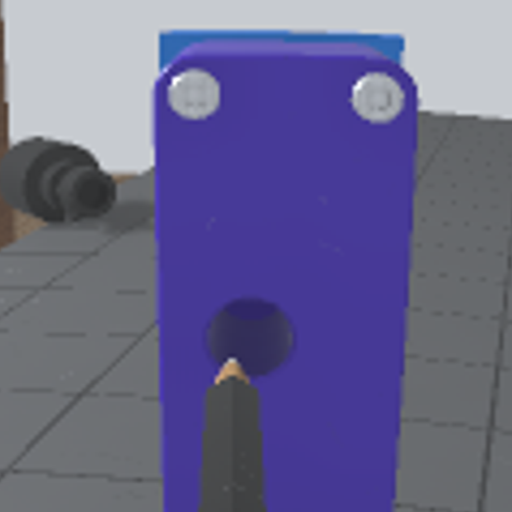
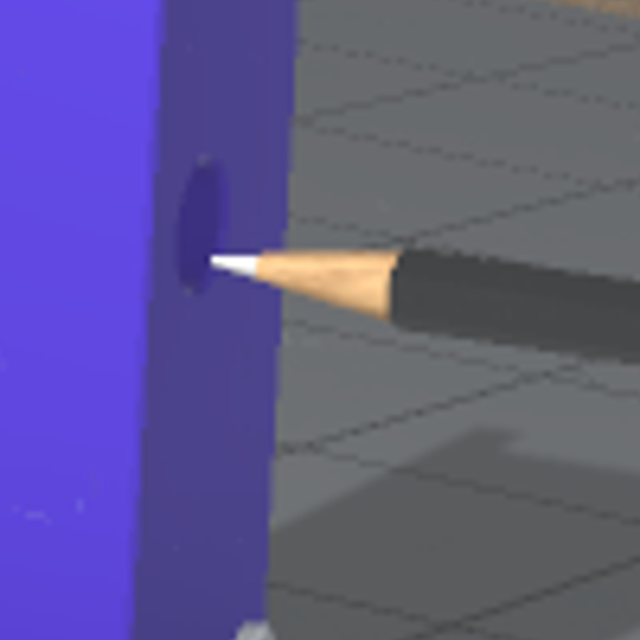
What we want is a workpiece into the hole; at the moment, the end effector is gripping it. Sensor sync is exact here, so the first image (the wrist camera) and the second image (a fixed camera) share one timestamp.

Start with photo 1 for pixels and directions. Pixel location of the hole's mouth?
[250, 340]
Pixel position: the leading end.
[232, 359]
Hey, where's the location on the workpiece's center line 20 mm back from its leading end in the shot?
[232, 409]
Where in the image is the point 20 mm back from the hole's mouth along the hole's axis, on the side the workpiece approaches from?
[249, 386]
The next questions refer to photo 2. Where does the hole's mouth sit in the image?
[203, 226]
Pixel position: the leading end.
[213, 260]
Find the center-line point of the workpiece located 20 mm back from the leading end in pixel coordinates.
[426, 291]
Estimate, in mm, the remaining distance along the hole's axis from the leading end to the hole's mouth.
2 mm
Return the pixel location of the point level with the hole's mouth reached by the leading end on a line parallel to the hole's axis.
[191, 256]
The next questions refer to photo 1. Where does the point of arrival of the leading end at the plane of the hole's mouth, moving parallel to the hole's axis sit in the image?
[232, 355]
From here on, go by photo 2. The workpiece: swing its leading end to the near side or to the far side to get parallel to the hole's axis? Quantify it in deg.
1 degree to the far side
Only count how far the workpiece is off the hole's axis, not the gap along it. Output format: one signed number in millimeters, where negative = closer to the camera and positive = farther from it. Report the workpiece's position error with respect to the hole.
-2
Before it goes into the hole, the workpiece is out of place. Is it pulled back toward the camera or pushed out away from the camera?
Pulled back
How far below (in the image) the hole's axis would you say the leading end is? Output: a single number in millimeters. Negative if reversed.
3
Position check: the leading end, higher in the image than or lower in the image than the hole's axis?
Lower
